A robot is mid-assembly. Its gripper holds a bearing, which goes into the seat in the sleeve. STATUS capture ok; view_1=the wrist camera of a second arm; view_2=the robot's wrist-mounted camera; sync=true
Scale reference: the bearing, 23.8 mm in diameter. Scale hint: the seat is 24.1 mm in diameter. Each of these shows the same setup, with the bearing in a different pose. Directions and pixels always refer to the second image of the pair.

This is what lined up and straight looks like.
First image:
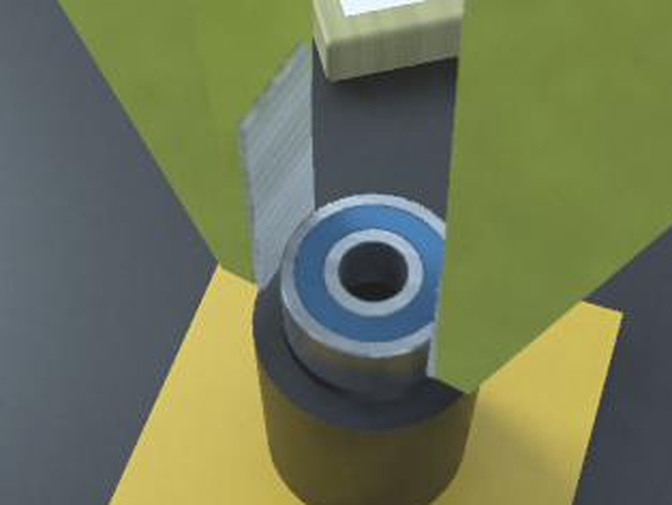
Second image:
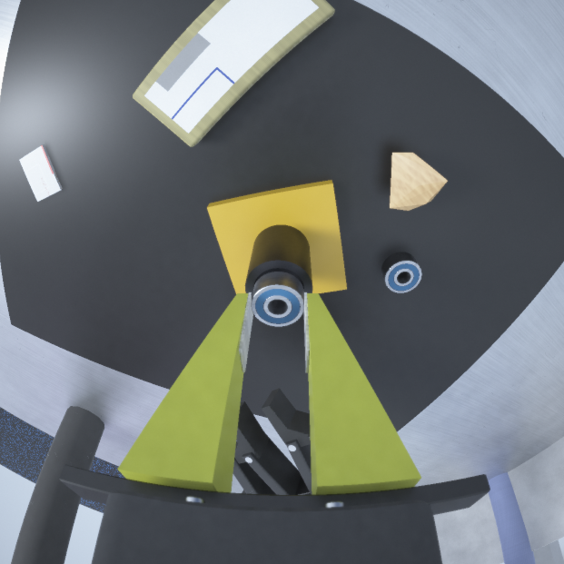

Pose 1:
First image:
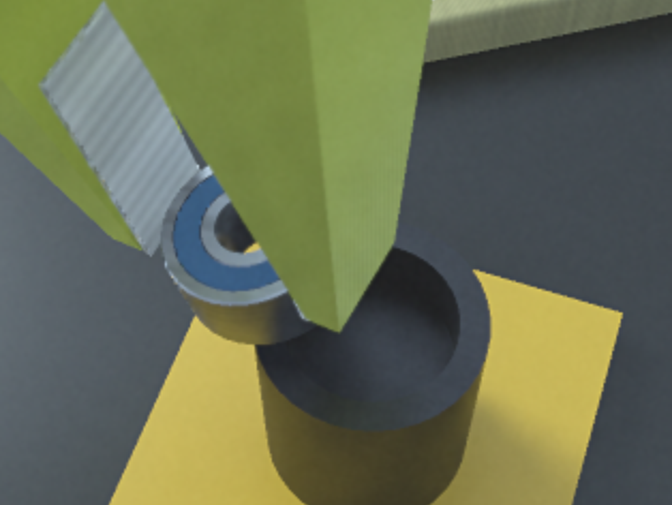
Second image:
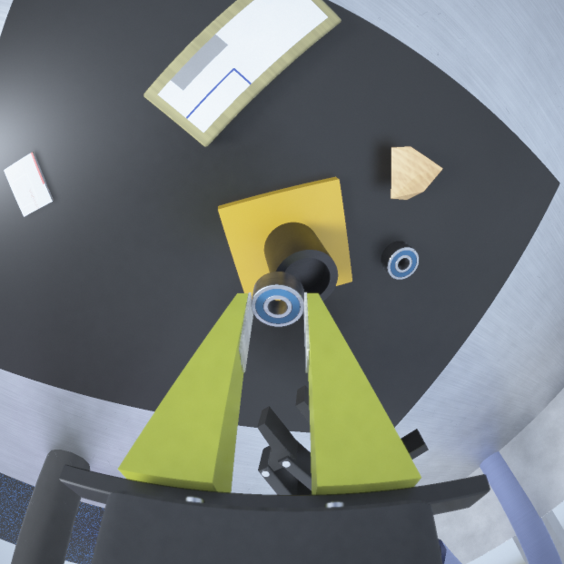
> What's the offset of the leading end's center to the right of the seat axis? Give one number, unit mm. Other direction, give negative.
-14.5
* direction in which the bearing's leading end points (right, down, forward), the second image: [0.00, -0.59, 0.81]

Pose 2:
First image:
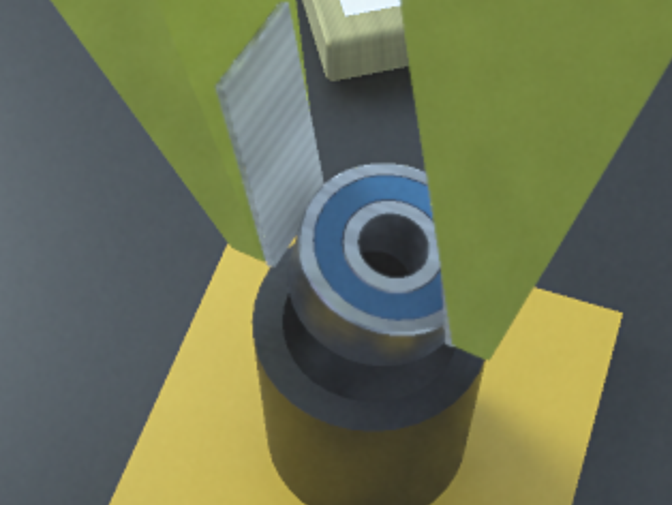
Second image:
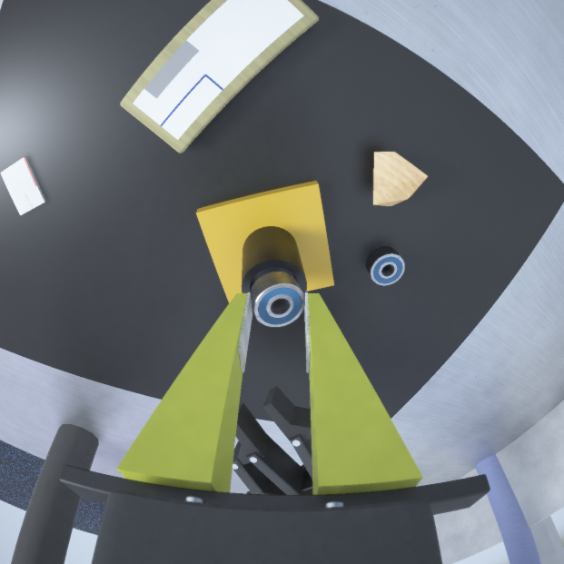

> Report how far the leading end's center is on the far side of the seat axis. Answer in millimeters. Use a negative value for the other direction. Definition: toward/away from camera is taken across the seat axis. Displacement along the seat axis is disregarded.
-2.1

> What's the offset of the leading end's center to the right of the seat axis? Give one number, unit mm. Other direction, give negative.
-0.3
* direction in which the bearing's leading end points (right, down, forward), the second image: [-0.29, -0.54, 0.79]

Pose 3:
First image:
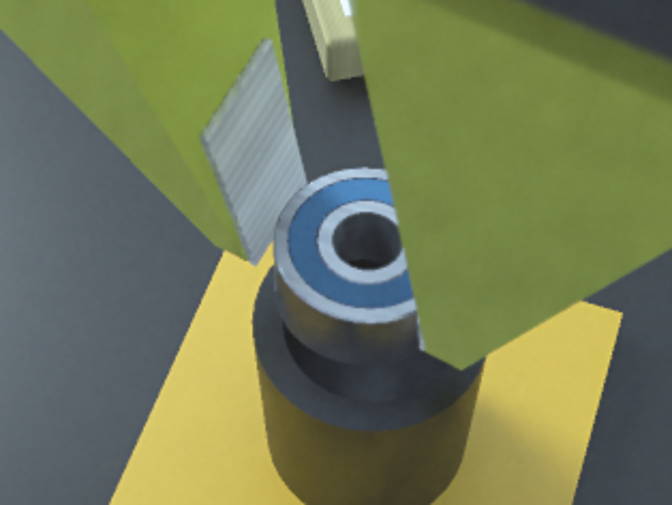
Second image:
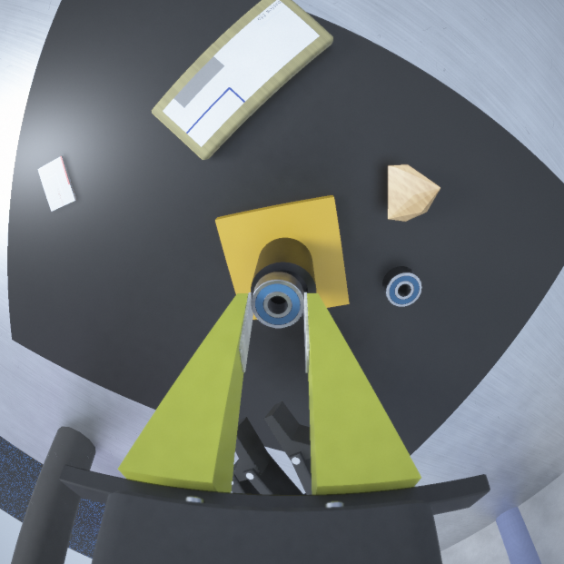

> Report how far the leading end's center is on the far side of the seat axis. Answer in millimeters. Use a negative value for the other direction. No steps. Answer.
-1.1

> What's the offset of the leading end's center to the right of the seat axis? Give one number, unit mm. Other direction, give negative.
-2.1
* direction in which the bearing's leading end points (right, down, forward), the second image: [0.01, -0.38, 0.92]

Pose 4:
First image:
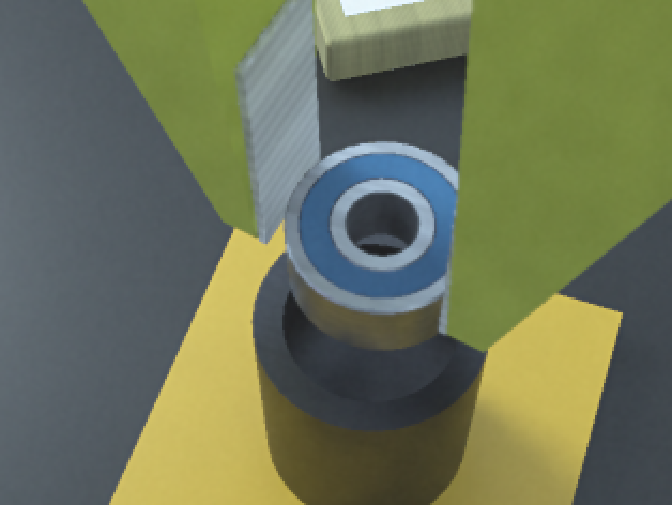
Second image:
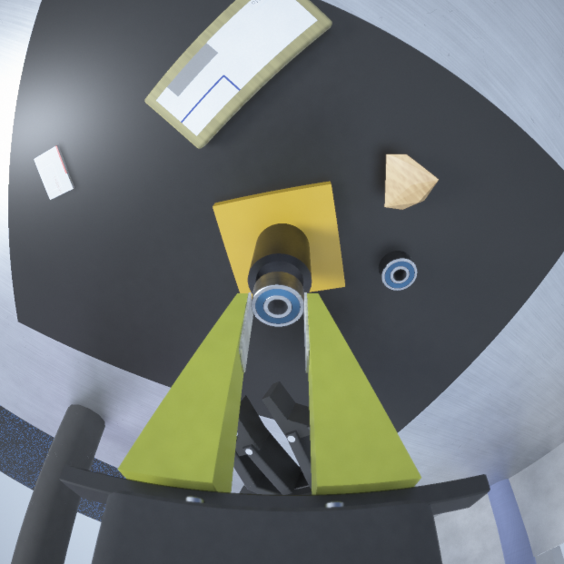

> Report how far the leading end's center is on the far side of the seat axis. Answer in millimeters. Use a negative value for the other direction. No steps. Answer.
-1.8
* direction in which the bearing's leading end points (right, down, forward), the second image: [0.00, -0.59, 0.81]
